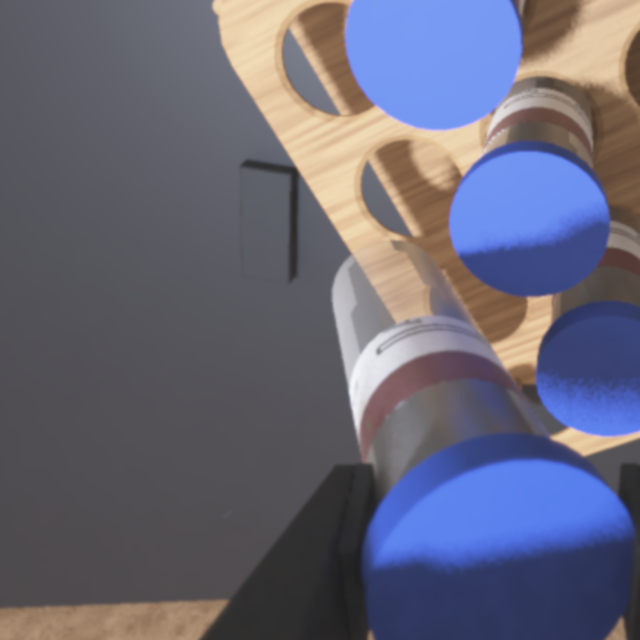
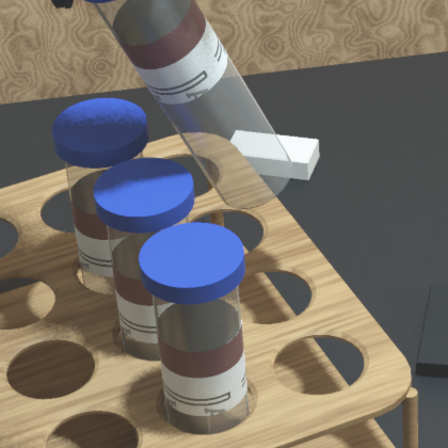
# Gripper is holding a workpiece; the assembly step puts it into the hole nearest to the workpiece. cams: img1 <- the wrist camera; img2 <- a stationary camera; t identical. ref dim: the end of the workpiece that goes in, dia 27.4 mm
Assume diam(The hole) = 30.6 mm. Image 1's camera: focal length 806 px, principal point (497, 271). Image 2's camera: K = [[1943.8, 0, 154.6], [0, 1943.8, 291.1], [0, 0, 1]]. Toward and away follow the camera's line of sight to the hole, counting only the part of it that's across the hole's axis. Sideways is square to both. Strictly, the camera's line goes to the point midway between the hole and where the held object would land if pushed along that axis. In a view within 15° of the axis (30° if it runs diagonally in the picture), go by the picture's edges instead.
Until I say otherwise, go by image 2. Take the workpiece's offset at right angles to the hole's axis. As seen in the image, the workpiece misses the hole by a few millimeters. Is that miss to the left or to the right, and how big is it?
To the left, 1 mm
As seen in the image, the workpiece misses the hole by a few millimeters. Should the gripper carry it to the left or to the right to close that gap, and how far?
To the right, 1 mm
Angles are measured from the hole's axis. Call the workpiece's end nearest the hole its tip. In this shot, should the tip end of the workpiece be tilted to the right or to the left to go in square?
It should be tilted to the left.
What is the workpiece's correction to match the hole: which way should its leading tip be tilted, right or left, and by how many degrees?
Left, 20.3 degrees
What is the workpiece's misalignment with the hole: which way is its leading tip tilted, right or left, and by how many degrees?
Right, 20.3 degrees
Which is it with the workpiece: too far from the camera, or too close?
Too far from the camera, 9 mm.
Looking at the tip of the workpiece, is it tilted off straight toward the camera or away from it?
Away
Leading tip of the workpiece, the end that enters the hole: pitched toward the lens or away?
Away
